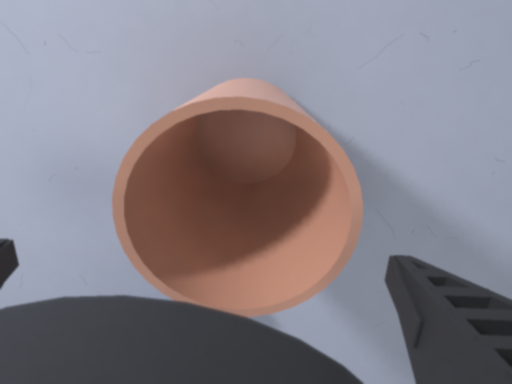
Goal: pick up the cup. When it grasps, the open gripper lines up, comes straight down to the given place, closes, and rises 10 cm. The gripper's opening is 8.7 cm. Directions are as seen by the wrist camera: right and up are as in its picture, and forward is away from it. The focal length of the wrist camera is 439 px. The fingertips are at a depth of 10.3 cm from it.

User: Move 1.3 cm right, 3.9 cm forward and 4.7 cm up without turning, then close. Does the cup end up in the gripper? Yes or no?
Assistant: No

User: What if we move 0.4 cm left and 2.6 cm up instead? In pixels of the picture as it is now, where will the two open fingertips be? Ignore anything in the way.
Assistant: [1, 141] and [370, 157]

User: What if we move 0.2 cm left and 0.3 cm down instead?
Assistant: [7, 264] and [376, 279]
